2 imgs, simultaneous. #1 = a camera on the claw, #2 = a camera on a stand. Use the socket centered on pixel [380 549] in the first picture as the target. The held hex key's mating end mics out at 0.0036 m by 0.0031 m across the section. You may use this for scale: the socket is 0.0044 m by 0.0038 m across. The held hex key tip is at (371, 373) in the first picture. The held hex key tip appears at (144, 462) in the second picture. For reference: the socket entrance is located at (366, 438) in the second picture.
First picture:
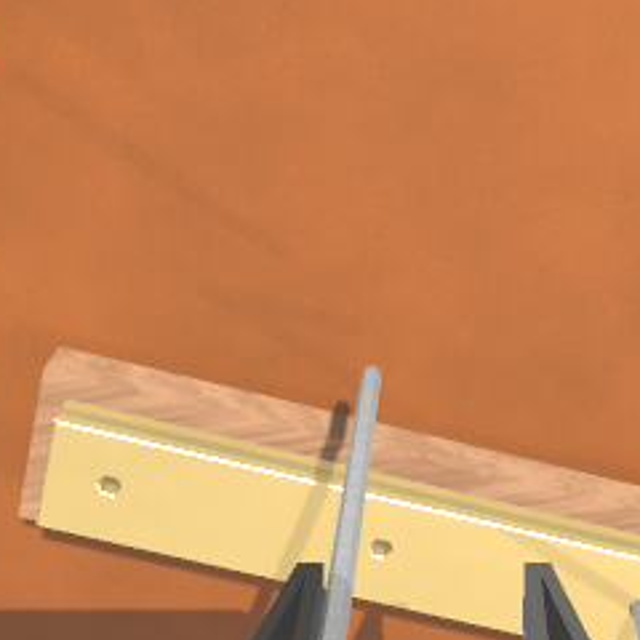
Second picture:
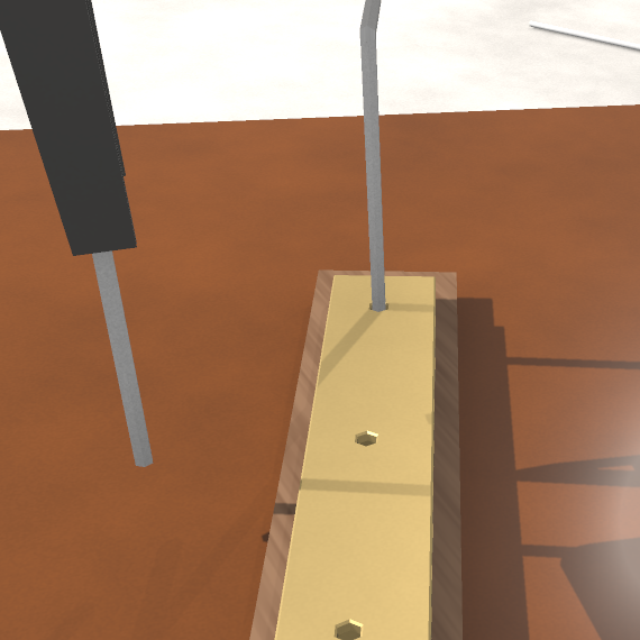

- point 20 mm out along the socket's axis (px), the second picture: (362, 355)
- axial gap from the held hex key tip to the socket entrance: 3.2 mm
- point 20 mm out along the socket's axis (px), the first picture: (371, 637)
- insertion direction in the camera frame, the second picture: [-0.07, 0.80, 0.59]
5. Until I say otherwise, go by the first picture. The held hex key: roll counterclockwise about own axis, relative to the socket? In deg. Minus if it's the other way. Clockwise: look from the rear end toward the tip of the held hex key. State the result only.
16
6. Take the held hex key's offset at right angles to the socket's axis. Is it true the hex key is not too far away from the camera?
Yes
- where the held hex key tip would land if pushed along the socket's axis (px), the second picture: (146, 475)
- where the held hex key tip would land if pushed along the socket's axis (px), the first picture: (373, 362)
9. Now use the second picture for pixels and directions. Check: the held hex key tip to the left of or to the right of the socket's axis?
left
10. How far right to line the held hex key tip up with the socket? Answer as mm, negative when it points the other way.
42.2
